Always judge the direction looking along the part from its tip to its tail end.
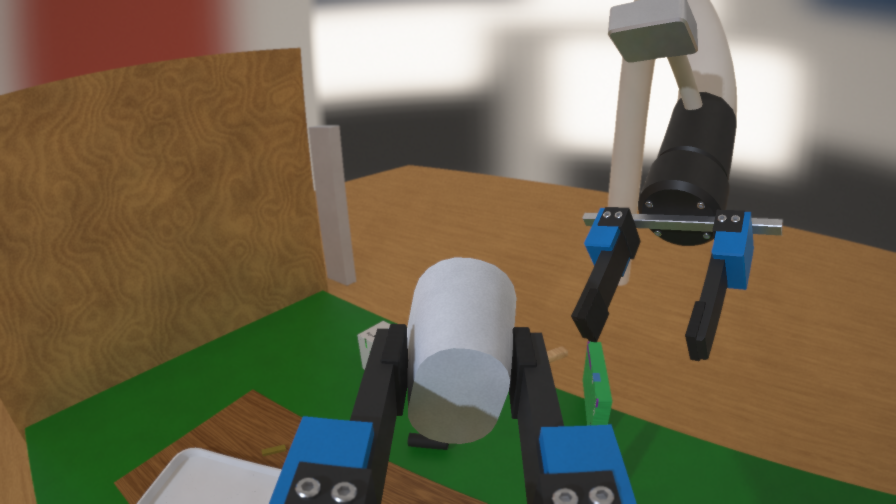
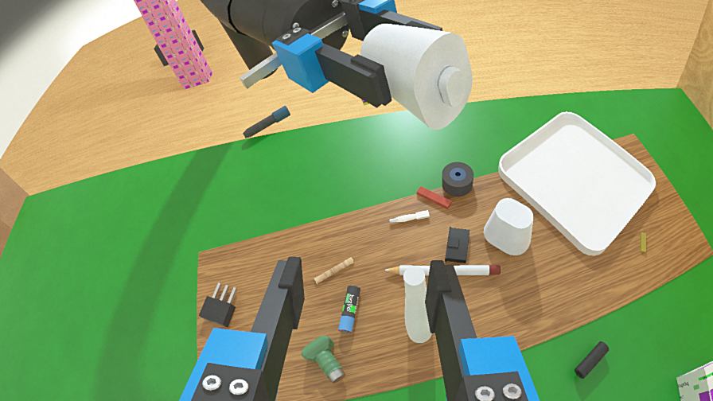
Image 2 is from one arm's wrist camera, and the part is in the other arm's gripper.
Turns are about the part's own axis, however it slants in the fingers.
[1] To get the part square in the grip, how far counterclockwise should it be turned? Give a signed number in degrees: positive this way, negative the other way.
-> -11
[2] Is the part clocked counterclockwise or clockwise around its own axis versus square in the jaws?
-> Counterclockwise
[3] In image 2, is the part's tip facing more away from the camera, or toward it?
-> Toward
